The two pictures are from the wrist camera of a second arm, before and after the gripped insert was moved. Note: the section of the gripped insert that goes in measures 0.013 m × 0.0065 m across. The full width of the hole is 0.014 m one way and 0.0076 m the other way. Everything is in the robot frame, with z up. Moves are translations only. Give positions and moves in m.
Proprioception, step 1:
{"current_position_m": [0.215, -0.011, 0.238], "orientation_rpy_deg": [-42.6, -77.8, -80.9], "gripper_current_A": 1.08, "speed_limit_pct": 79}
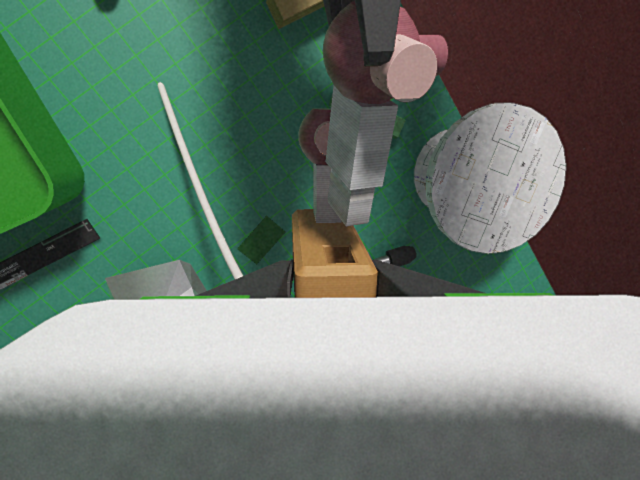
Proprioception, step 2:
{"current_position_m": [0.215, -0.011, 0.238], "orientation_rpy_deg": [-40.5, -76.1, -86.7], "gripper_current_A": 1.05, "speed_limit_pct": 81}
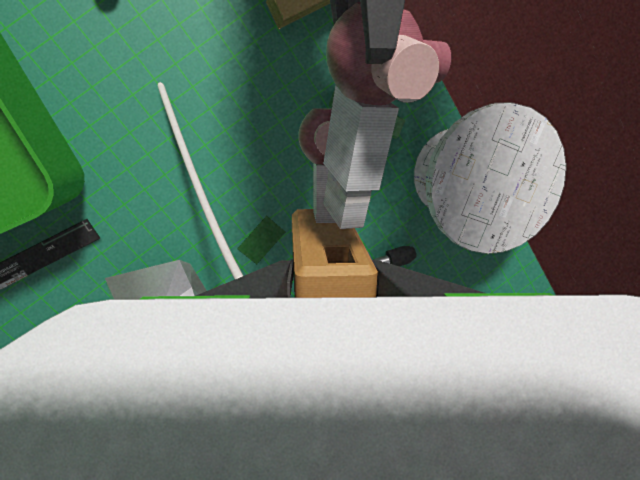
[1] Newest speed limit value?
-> 81%
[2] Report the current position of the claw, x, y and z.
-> [0.215, -0.011, 0.238]
